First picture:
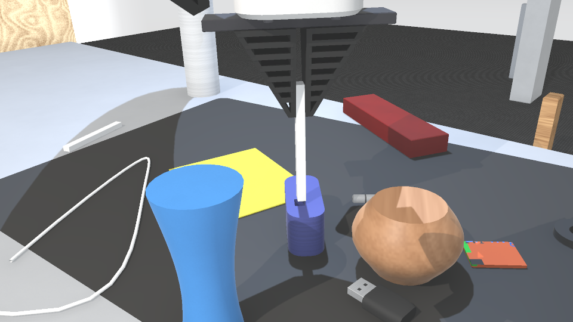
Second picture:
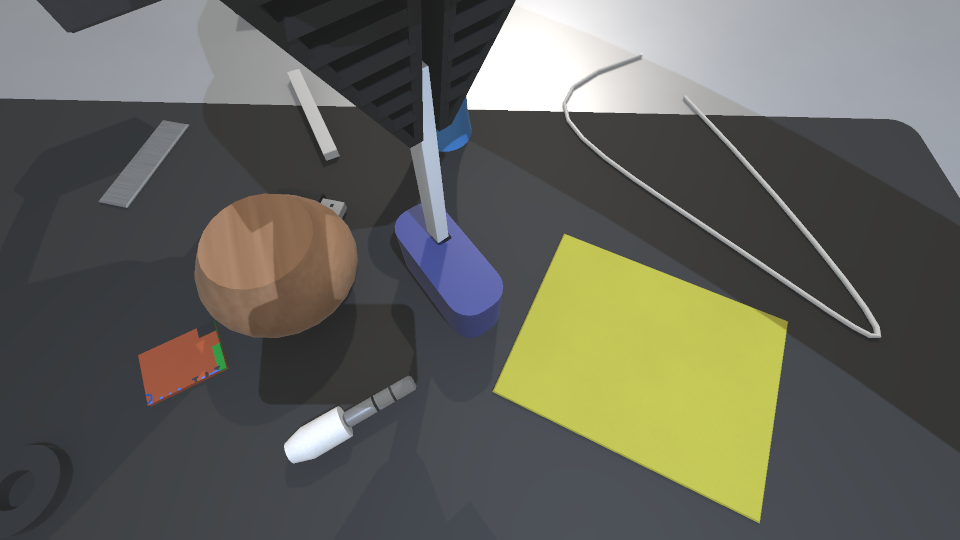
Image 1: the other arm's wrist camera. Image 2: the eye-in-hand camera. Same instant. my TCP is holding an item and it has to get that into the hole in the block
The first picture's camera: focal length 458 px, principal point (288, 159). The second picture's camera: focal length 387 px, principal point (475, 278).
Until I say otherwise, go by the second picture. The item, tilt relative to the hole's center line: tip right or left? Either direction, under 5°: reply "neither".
neither
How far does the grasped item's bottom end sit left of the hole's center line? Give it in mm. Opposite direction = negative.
+0.8
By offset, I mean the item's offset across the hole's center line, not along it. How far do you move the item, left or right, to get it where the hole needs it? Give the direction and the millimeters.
0.8 mm right
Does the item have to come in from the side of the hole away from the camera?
No
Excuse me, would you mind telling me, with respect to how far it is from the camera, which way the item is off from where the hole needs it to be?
Too near the camera
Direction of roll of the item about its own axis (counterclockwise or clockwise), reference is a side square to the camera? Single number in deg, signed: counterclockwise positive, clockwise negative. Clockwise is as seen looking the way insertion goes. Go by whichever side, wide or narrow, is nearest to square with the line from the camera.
+28.9
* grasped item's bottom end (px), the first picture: (301, 198)
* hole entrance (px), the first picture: (299, 202)
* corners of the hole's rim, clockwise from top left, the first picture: (294, 199), (304, 198), (305, 205), (294, 206)
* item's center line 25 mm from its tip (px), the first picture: (300, 163)
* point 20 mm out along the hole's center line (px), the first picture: (299, 174)
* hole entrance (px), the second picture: (439, 234)
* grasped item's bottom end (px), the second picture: (437, 233)
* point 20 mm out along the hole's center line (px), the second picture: (435, 205)
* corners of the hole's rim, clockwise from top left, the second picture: (427, 231), (440, 223), (452, 238), (439, 245)
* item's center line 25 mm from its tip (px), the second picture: (431, 195)
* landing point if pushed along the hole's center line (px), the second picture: (438, 236)
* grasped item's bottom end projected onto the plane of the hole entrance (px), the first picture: (301, 201)
